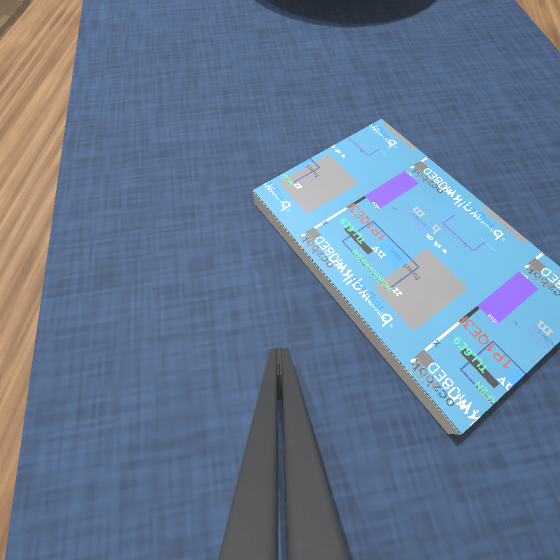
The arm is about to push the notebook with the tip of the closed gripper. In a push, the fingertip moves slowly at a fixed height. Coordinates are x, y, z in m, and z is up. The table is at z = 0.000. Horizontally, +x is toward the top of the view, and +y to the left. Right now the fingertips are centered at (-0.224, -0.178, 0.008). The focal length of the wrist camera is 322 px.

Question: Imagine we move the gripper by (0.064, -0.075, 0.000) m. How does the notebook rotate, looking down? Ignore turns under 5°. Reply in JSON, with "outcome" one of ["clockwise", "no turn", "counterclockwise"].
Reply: {"outcome": "no turn"}
